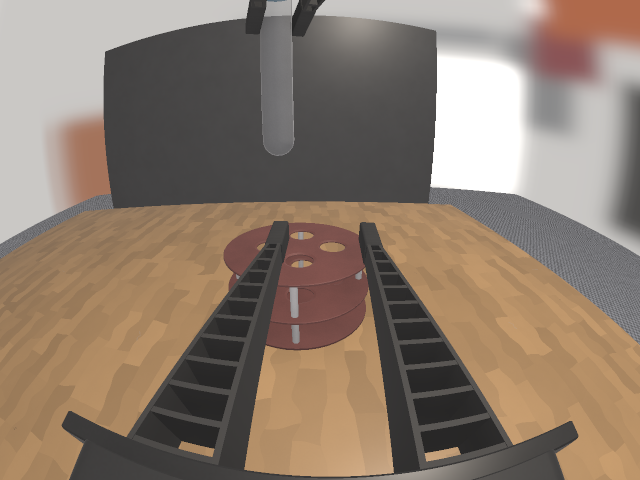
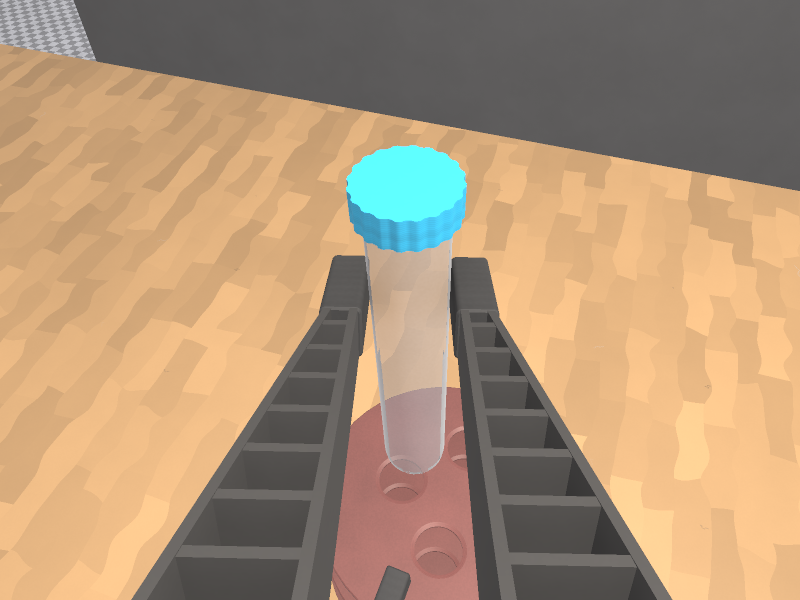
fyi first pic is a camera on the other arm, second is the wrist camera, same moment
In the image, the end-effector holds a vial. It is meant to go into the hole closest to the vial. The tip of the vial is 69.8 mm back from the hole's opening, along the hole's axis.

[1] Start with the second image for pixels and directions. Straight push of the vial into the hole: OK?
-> No. Shift the vial 11.3 mm right and 3.6 mm toward the camera. Then slide it straight in.
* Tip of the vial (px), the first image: (279, 155)
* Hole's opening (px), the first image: (299, 259)
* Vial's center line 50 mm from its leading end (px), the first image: (276, 75)
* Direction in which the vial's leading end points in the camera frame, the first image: [0.02, 0.92, 0.39]
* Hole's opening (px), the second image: (438, 549)
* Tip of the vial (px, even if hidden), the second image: (414, 457)
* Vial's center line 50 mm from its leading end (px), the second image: (412, 371)
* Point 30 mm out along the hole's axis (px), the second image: (442, 519)
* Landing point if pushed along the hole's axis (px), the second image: (411, 537)
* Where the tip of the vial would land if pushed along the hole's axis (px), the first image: (282, 259)
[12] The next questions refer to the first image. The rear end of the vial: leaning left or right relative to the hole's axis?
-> Left
